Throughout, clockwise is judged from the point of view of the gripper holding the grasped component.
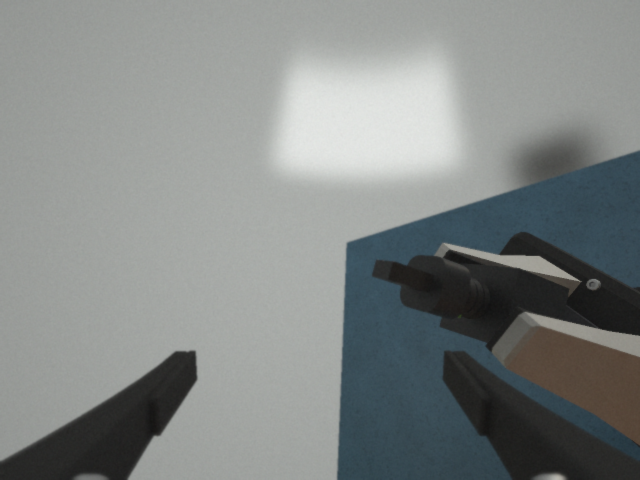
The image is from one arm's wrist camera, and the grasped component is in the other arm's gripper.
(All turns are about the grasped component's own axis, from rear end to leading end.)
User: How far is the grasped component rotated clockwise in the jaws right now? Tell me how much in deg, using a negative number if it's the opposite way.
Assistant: 27
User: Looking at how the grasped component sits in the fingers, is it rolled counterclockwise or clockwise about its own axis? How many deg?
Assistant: 27° clockwise
